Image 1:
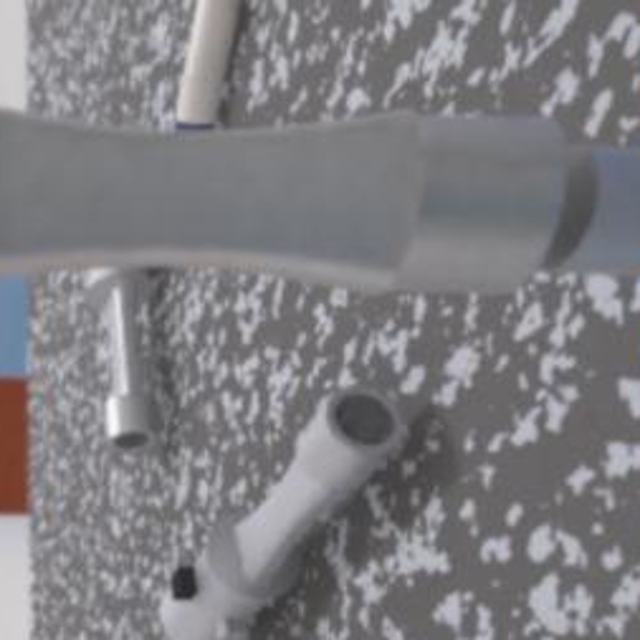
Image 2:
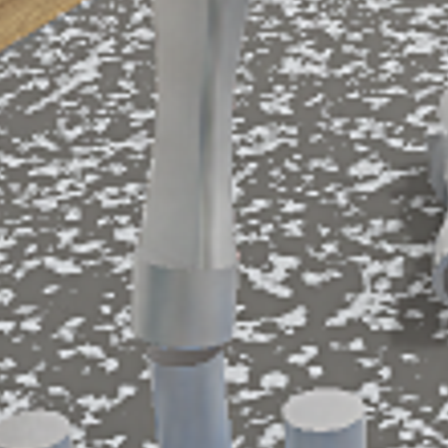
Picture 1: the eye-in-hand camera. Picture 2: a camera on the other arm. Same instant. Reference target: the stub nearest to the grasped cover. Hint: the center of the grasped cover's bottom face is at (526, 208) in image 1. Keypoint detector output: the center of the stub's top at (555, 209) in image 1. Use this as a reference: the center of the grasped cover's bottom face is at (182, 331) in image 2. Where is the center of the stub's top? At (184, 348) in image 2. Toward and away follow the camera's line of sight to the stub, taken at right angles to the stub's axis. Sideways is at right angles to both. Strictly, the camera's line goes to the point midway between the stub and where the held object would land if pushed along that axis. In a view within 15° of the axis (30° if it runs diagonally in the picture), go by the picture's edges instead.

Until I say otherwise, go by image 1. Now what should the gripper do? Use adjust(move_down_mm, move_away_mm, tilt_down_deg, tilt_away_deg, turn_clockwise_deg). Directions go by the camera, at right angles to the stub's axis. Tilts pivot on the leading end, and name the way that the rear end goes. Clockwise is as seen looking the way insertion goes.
adjust(0.0, 0.0, -1, -11, 0)
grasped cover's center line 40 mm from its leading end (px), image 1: (88, 198)
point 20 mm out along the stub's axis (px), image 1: (349, 200)
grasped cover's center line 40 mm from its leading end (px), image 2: (196, 53)
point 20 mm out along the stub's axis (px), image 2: (170, 223)
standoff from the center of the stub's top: 3 mm
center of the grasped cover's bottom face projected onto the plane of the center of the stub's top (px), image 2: (184, 348)
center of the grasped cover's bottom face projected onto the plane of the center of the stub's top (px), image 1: (555, 209)

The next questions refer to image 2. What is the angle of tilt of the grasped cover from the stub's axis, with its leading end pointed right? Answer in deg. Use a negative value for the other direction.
-9

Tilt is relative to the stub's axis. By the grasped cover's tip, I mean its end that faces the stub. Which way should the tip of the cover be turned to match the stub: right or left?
Right
